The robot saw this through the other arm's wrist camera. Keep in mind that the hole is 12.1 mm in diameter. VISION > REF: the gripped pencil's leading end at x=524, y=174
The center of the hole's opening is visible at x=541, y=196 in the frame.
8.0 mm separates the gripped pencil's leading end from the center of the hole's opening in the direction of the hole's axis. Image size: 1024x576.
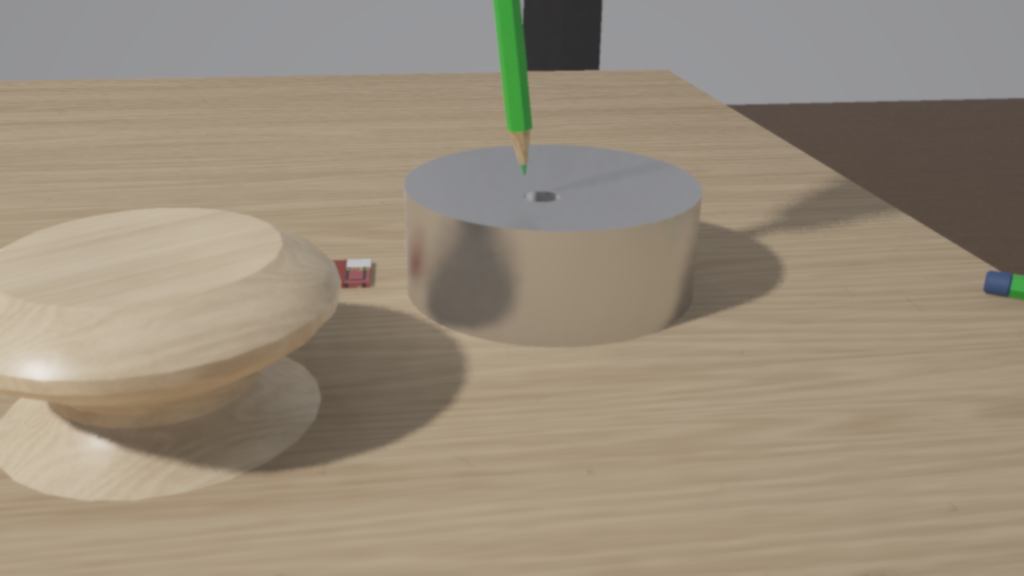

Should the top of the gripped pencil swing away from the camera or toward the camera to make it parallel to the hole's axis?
Away
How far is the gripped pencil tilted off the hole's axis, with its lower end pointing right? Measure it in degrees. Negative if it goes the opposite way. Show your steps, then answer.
Lower end at x=524, y=174
50 mm back along its center line: x=509, y=24
If it were straight, that would be at x=527, y=22
The difference has a component of 17.9 px left
At about 3.15 px/mm, that's 17.9 / 3.15 = 5.7 mm
Its top leans asin(5.7 / 50) = 7° that way, so its lower end points right
Final answer: 7
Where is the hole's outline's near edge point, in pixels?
x=541, y=202
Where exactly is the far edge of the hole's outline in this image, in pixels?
x=541, y=191
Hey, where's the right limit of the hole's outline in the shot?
x=559, y=196
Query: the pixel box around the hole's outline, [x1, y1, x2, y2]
[524, 191, 559, 202]
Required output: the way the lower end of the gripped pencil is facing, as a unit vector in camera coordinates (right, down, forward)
[0.10, 0.90, 0.42]
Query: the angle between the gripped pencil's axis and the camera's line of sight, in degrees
72
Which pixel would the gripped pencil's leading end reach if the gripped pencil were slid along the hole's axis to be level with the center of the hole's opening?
x=524, y=197
